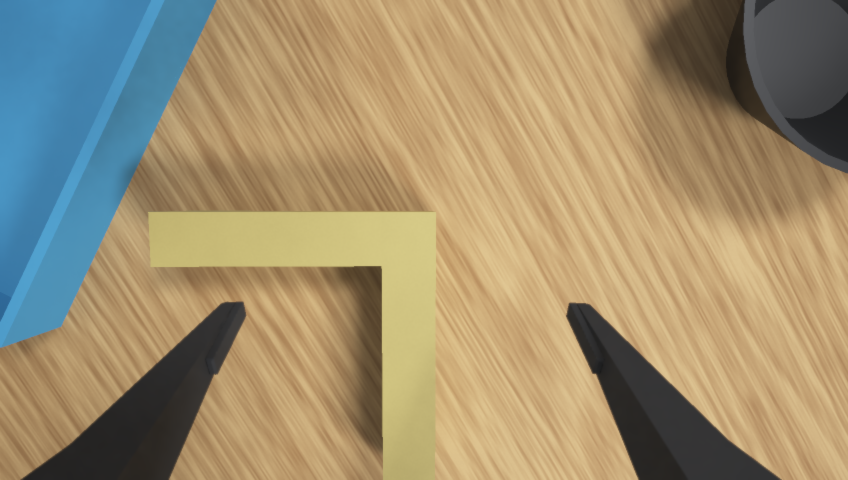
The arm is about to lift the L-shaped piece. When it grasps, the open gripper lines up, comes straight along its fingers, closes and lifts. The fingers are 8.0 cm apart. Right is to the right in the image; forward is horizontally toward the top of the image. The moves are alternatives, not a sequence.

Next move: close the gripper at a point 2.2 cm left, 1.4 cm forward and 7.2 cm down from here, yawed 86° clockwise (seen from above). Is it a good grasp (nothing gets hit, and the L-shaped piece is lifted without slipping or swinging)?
Yes.

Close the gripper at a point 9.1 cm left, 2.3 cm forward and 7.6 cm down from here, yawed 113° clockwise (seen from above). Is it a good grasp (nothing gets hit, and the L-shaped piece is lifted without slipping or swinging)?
No.

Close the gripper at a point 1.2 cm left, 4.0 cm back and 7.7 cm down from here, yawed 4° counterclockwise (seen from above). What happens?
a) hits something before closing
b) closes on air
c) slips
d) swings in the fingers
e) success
e
